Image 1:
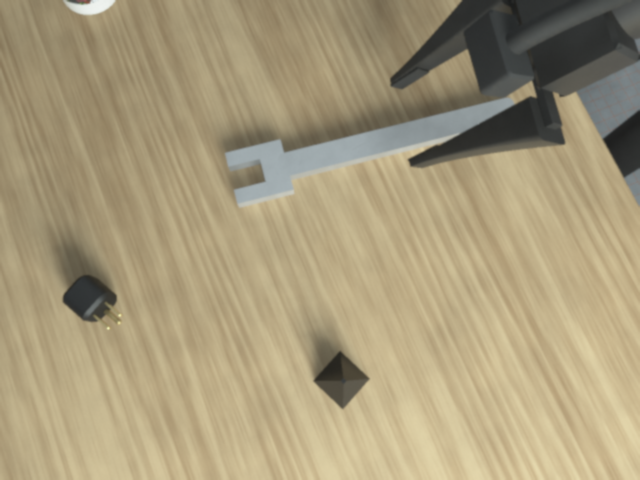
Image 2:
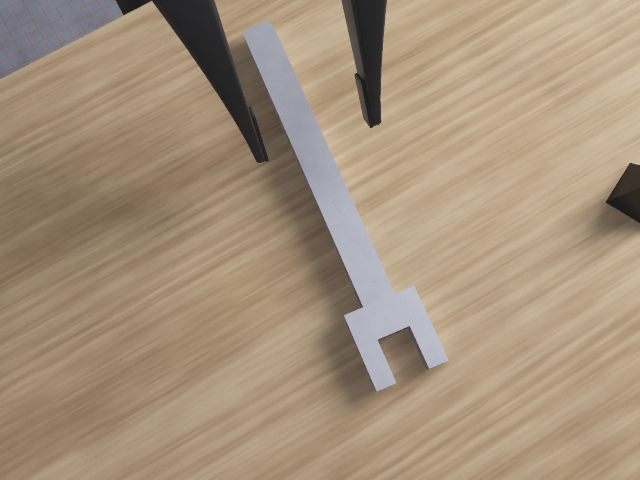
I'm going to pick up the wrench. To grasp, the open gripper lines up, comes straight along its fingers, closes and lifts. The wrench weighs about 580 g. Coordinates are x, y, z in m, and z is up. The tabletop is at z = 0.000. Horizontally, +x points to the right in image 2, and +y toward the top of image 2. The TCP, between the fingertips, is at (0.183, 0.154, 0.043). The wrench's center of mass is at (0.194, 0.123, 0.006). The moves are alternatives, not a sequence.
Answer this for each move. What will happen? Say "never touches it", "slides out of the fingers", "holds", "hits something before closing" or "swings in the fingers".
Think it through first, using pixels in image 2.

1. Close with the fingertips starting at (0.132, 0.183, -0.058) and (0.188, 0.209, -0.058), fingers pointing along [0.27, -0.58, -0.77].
Open fingertips: (253, 156) and (327, 124)
Their height above the table: -0.058 m
Way in: a finger hits the table at (293, 21).
Answer: hits something before closing

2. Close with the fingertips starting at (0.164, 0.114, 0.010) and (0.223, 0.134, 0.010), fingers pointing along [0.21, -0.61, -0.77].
Open fingertips: (288, 219) and (381, 188)
Their height above the table: 0.010 m
Way in: clear.
The fingers overlap it by 0.009 m from their tips.
Width at the pads: 0.021 m
Once gripped, the pads press on it about 5° from head-on.
Weight: about 580 g
Center of mass: (336, 207)
The pads can hold that.
Answer: holds

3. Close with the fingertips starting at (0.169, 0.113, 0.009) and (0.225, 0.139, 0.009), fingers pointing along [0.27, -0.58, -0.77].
Open fingertips: (296, 221) and (385, 181)
Their height above the table: 0.009 m
Way in: clear.
The fingers overlap it by 0.010 m from their tips.
Width at the pads: 0.021 m
Once gripped, the pads press on it head-on.
Weight: about 580 g
Center of mass: (336, 207)
The pads can hold that.
Answer: holds

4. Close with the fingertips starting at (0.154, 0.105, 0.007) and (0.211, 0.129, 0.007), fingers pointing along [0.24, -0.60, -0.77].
Open fingertips: (272, 234) and (363, 198)
Their height above the table: 0.007 m
Way in: clear.
The fingers overlap it by 0.013 m from their tips.
Width at the pads: 0.020 m
Once gripped, the pads press on it head-on.
Weight: about 580 g
Center of mass: (336, 207)
The pads can hold that.
Answer: holds

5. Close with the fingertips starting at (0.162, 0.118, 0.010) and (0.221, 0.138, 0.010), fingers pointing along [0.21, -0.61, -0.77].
Open fingertips: (285, 213) and (378, 182)
Their height above the table: 0.010 m
Way in: clear.
The fingers overlap it by 0.008 m from their tips.
Width at the pads: 0.021 m
Once gripped, the pads press on it about 5° from head-on.
Weight: about 580 g
Center of mass: (336, 207)
The pads can hold that.
Answer: holds

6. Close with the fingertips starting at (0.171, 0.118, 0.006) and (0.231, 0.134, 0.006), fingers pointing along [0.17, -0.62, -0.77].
Open fingertips: (300, 215) and (394, 191)
Their height above the table: 0.006 m
Way in: clear.
The fingers overlap it by 0.015 m from their tips.
Width at the pads: 0.022 m
Once gripped, the pads press on it about 5° from head-on.
Weight: about 580 g
Center of mass: (336, 207)
The pads can hold that.
Answer: holds
